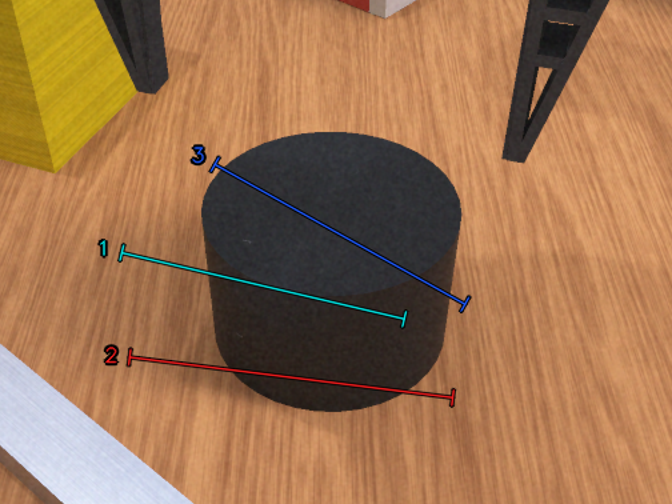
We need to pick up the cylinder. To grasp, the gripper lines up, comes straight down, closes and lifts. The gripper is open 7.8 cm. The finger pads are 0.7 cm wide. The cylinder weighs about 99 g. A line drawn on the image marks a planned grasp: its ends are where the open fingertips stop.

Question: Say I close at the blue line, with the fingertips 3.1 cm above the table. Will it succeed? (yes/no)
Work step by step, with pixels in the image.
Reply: Open fingertips: (214, 164) and (464, 304)
Way in: clear.
The fingers overlap it by 0.7 cm from their tips.
Width at the pads: 5.9 cm
Once gripped, the pads press on it head-on.
Weight: about 99 g
Center of mass: (330, 267), 0.0 cm horizontally from the middle of where it's gripped
The pads can hold that.
Answer: yes
